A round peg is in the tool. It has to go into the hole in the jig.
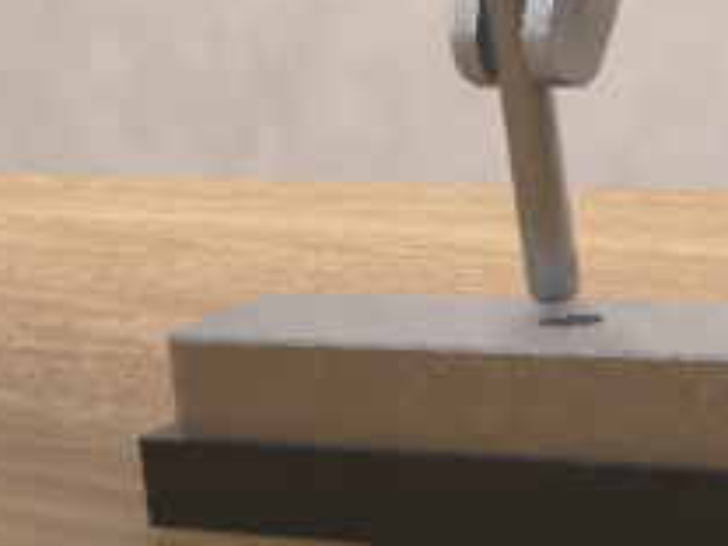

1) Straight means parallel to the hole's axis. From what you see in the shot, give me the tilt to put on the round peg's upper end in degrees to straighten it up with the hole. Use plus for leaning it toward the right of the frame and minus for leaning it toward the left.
5°
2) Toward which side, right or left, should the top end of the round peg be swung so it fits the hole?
right
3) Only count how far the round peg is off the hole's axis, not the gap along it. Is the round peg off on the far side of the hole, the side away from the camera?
Yes
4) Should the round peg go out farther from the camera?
No
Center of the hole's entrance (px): [570, 319]
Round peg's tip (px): [556, 298]
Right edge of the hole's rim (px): [603, 318]
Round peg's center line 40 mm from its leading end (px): [517, 24]
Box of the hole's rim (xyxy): [536, 313, 603, 326]
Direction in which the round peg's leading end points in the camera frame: [0.14, 0.92, 0.38]
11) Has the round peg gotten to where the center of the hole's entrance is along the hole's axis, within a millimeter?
Yes
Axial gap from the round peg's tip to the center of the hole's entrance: 0.7 mm
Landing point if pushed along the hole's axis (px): [556, 303]
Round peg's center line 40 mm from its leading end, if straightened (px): [542, 21]
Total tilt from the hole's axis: 6°
